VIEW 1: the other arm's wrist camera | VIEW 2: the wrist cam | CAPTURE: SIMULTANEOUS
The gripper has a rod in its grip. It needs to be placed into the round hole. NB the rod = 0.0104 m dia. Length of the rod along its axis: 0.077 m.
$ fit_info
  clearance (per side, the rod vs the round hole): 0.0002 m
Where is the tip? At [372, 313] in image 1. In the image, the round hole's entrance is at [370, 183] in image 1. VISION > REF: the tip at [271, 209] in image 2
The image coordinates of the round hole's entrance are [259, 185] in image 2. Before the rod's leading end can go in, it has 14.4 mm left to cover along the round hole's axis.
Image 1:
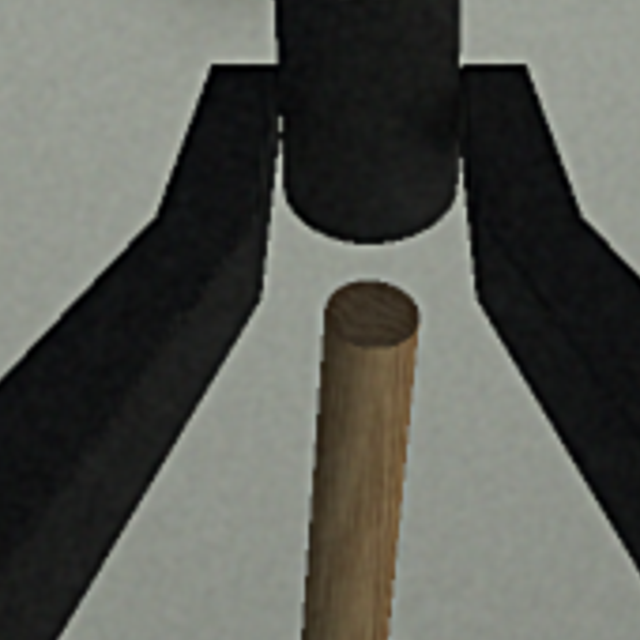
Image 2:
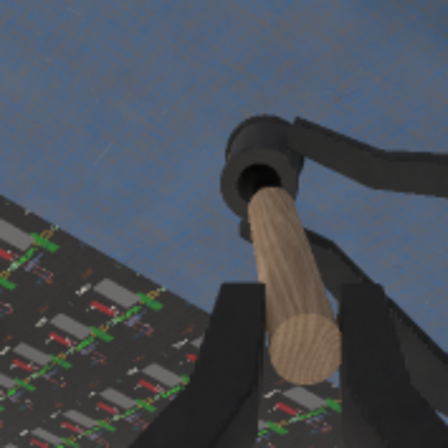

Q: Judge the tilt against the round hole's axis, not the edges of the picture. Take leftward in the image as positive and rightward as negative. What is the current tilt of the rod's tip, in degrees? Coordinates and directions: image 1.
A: -5°
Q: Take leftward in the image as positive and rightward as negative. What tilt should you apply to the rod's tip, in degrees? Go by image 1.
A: 5°
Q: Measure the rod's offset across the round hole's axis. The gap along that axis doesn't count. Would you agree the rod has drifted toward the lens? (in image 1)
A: Yes
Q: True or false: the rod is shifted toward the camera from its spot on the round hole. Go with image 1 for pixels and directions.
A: True
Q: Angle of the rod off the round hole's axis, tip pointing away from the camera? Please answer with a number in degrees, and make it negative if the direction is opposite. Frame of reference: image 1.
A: 4
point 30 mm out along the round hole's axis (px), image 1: [374, 388]
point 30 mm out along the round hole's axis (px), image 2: [251, 223]
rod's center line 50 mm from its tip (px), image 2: [290, 284]
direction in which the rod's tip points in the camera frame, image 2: [-0.12, -0.13, 0.98]
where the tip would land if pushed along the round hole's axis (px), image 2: [274, 192]
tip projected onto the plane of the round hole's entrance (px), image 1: [370, 209]
